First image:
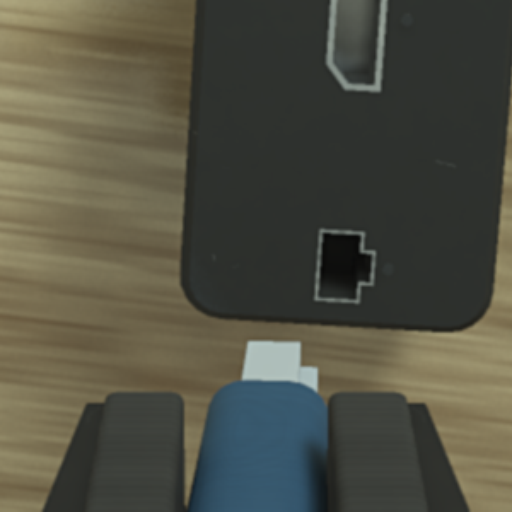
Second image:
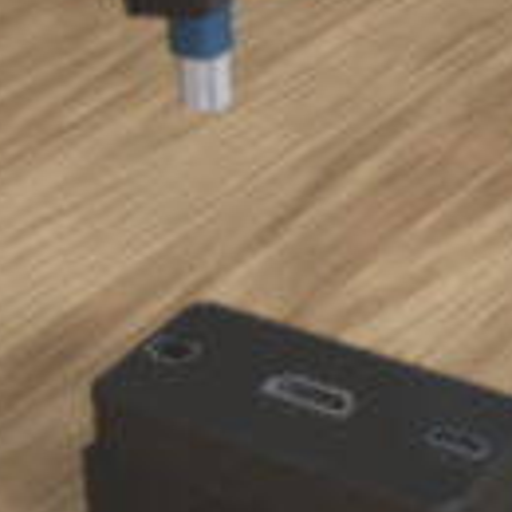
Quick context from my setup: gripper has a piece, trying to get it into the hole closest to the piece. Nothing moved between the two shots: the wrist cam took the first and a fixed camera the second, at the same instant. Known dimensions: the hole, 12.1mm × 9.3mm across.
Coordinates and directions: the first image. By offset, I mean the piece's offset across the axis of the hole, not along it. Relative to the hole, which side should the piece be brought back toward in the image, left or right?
Right
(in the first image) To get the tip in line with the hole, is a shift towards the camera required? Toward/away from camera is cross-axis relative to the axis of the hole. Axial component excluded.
No
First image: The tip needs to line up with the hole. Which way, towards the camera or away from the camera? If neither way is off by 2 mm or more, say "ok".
Away
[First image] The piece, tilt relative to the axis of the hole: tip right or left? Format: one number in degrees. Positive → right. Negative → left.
4
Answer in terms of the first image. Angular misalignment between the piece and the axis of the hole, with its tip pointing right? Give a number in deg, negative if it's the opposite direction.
4
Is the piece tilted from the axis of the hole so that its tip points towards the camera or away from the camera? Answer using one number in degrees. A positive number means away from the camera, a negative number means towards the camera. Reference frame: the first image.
-2
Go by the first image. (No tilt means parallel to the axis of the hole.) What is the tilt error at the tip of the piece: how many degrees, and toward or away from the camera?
2° toward the camera
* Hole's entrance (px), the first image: x=339, y=266
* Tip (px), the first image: x=274, y=384
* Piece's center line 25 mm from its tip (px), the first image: x=263, y=480
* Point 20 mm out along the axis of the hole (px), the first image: x=346, y=303
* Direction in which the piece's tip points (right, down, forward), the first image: [0.06, -0.16, 0.98]
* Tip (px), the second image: x=204, y=104
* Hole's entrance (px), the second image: x=172, y=348
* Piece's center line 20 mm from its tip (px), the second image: x=200, y=31
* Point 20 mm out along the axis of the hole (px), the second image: x=168, y=286
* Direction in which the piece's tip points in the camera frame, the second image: [0.02, 0.88, 0.47]
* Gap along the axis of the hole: 70 mm
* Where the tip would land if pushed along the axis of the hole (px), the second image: x=216, y=332
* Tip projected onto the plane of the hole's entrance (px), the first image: x=269, y=230
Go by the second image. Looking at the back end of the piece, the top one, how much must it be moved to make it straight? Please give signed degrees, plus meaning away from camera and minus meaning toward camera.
-4°
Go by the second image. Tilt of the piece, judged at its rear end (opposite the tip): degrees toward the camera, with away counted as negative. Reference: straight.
-4°
